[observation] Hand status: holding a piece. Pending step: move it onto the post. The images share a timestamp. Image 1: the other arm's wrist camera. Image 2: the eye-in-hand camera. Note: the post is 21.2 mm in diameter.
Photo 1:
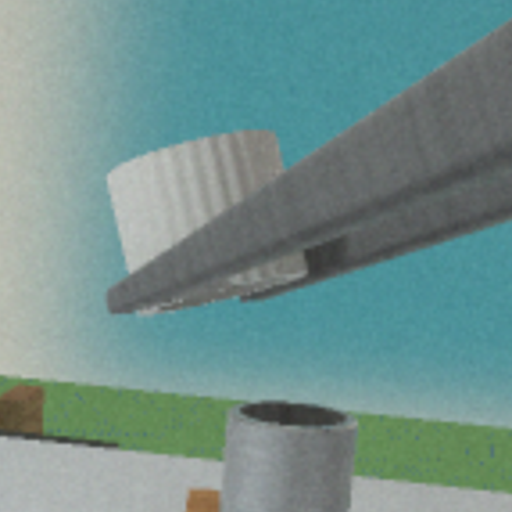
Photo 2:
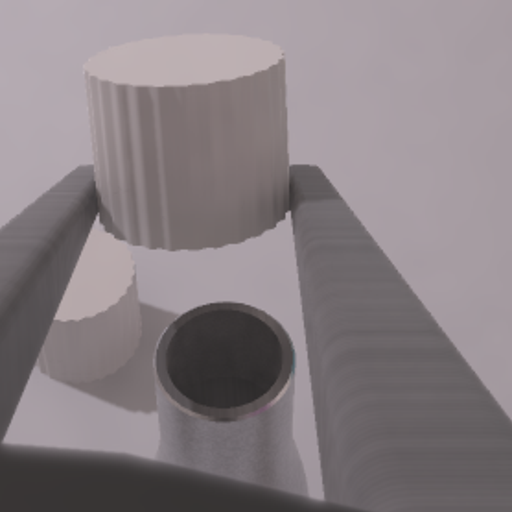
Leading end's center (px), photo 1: (222, 294)
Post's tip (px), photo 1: (292, 414)
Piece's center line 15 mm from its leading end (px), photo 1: (201, 203)
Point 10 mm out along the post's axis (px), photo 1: (298, 352)
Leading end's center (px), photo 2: (195, 207)
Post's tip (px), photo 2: (224, 356)
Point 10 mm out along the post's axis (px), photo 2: (223, 312)
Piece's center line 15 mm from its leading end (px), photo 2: (188, 110)
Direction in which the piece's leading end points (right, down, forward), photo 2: [0.05, 0.96, 0.29]
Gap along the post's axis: 17.7 mm
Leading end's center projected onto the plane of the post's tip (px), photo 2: (199, 286)
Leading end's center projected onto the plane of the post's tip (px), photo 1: (214, 401)

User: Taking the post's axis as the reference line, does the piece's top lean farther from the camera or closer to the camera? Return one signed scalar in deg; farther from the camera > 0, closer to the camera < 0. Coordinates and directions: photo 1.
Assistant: 11.6

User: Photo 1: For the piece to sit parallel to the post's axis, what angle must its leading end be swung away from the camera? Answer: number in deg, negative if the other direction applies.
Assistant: 11.6

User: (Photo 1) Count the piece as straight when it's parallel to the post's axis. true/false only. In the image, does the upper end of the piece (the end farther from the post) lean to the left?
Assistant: true

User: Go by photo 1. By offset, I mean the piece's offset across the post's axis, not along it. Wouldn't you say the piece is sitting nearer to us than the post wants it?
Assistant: No

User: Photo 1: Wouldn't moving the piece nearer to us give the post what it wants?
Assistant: Yes

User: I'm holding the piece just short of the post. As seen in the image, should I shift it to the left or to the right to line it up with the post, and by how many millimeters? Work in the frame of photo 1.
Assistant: To the right, 12.9 mm

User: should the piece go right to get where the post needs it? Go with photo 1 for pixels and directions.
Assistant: yes

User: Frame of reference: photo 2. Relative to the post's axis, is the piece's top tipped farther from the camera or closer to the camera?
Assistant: Farther

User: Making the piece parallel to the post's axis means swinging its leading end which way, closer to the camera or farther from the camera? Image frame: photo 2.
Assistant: Farther

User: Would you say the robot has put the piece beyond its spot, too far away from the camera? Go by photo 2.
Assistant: Yes

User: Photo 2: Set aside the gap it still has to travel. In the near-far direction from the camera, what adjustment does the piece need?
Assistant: Move it nearer the camera.
